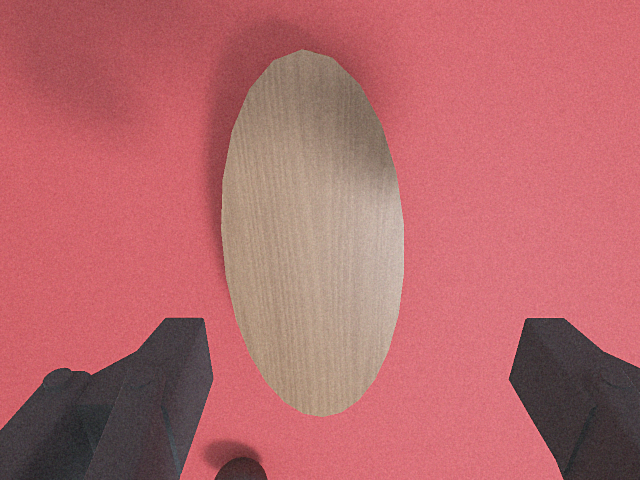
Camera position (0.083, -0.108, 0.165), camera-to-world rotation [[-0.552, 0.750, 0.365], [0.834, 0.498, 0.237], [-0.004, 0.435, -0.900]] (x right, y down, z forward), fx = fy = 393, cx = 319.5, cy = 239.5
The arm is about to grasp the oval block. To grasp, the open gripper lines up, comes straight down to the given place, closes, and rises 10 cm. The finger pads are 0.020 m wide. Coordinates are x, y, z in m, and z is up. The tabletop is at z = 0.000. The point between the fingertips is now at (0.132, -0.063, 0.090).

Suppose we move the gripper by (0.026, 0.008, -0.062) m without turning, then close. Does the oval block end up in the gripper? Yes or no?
No

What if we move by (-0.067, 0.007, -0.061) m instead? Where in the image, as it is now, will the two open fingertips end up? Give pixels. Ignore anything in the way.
(368, 99) and (598, 99)

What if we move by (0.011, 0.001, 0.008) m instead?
(184, 402) and (500, 403)

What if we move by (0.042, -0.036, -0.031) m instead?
(78, 320) and (303, 321)

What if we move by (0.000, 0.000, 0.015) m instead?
(191, 399) and (548, 399)

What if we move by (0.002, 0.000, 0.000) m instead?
(206, 356) and (511, 357)

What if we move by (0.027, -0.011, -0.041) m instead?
(175, 307) and (386, 307)

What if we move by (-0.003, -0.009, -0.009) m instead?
(191, 304) and (483, 304)
